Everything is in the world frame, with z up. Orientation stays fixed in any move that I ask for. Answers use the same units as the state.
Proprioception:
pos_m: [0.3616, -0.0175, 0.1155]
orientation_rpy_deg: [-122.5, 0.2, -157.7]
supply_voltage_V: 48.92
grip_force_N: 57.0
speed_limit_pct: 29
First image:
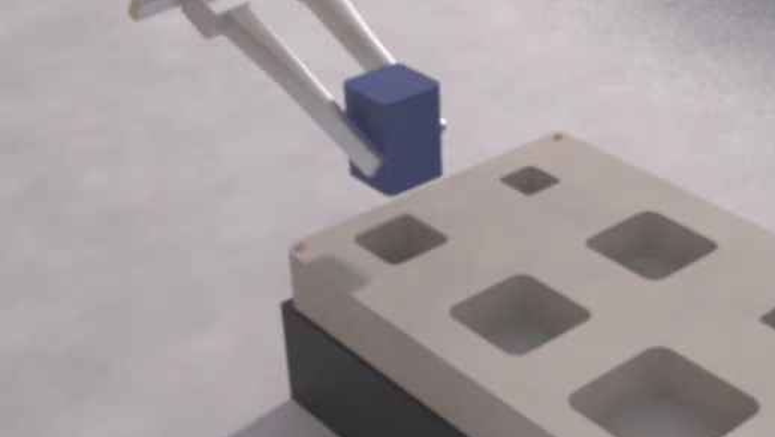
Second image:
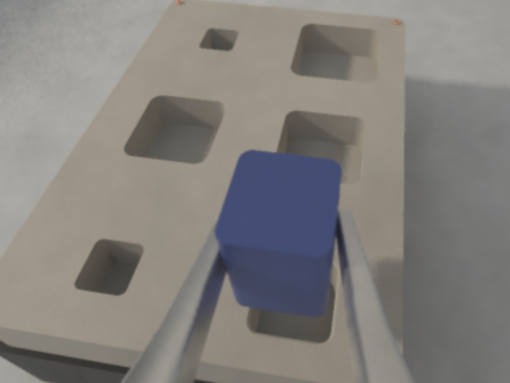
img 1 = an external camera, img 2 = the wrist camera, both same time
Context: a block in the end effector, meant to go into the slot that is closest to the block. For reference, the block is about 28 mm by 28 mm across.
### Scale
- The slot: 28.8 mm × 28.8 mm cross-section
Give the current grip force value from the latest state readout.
57.0 N

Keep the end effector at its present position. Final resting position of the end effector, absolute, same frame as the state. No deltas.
[0.3616, -0.0175, 0.1155]

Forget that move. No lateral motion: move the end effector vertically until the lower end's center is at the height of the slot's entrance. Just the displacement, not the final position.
[0.0000, 0.0000, -0.0279]
